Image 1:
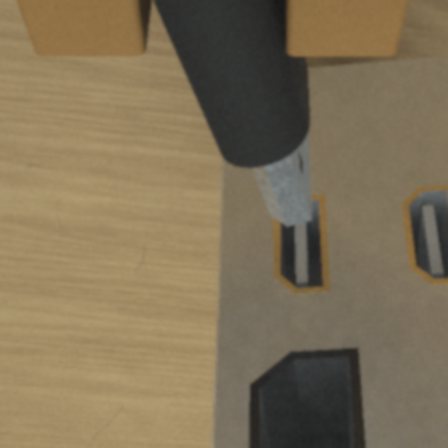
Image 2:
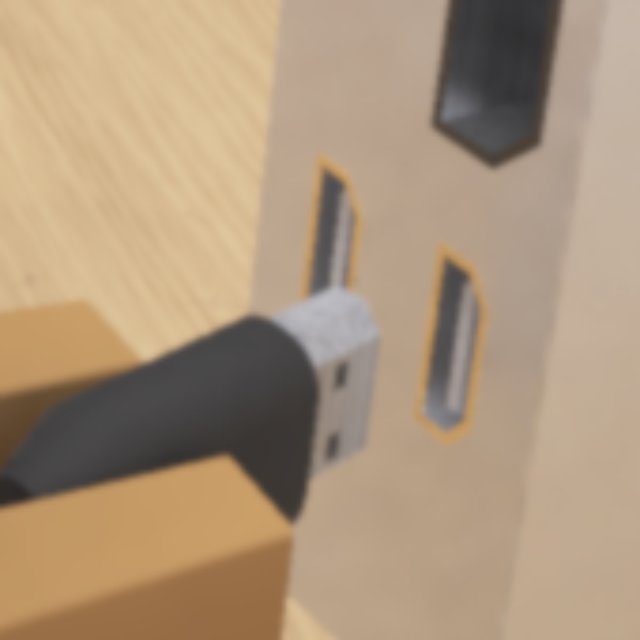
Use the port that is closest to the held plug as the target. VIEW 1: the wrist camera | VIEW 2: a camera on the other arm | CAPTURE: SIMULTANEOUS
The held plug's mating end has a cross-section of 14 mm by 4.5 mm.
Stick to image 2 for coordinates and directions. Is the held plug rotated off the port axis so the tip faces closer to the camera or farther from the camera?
farther

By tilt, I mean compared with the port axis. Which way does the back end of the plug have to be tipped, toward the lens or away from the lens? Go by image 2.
Away from the lens

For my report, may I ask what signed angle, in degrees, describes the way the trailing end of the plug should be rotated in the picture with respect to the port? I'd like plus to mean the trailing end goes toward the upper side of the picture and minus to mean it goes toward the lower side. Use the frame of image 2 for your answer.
+8°

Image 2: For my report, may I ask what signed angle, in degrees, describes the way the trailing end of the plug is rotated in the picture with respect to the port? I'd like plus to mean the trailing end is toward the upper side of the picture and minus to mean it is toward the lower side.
-8°

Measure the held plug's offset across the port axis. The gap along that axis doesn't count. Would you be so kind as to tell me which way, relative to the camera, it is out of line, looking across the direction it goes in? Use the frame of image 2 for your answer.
Toward the camera

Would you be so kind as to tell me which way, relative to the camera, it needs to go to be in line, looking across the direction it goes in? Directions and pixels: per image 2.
Away from the camera
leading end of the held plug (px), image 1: (291, 180)
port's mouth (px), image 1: (300, 243)
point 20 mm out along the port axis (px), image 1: (289, 95)
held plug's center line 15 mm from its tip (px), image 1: (246, 57)
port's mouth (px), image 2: (452, 351)
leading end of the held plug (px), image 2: (352, 378)
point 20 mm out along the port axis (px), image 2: (237, 415)
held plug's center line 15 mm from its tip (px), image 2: (211, 450)
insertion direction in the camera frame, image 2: [0.80, -0.18, 0.57]
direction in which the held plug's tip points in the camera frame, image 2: [0.66, -0.27, 0.70]
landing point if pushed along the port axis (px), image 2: (458, 346)
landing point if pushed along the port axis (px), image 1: (296, 247)

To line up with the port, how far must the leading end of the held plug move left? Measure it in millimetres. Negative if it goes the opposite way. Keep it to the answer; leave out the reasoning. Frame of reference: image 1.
-1

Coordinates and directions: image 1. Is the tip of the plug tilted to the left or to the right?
The tip is tilted to the right.

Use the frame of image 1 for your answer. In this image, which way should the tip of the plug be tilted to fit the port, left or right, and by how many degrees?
Left, 12 degrees
